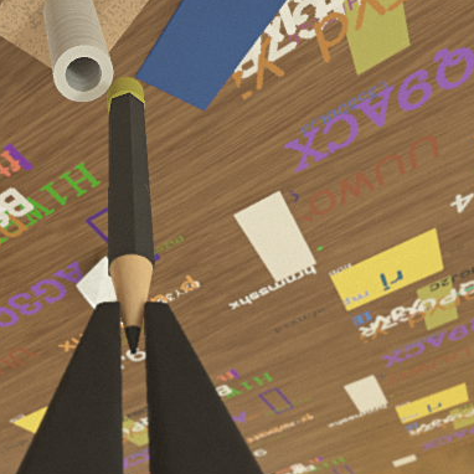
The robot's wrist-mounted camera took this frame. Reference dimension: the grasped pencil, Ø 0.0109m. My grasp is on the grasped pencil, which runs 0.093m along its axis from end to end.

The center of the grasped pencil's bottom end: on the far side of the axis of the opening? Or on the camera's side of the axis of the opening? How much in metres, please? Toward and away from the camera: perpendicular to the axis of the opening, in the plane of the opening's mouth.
0.0045 m to the far side
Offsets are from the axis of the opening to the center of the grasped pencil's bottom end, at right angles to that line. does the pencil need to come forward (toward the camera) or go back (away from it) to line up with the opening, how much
forward, 4.5 mm
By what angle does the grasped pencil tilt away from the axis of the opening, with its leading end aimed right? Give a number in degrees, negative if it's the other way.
8.5
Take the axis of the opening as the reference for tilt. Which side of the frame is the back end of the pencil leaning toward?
Left
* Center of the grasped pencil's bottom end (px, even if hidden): [125, 92]
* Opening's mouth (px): [83, 74]
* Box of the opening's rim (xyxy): [65, 57, 101, 91]
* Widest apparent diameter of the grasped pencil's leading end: 29 px
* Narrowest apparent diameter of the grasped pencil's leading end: 27 px
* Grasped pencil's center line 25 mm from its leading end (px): [127, 141]
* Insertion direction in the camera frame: [-0.15, -0.75, 0.64]
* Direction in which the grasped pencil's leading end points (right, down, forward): [0.00, -0.76, 0.65]
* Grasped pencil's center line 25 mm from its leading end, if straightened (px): [140, 140]
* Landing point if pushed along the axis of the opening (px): [120, 77]
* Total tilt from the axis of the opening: 8.7°
